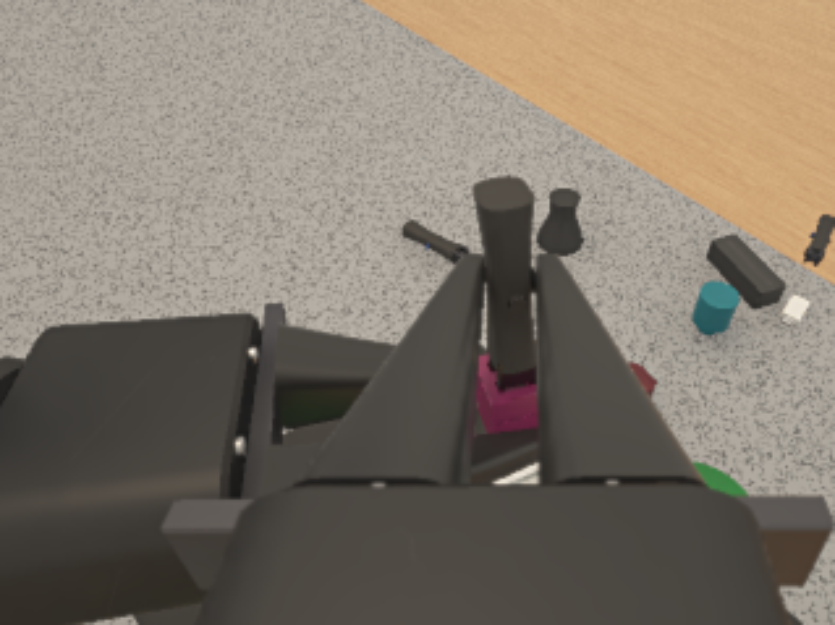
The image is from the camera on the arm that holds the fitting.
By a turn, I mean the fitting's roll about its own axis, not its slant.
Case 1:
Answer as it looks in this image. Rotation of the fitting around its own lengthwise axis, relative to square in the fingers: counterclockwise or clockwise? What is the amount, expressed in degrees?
19 deg counterclockwise
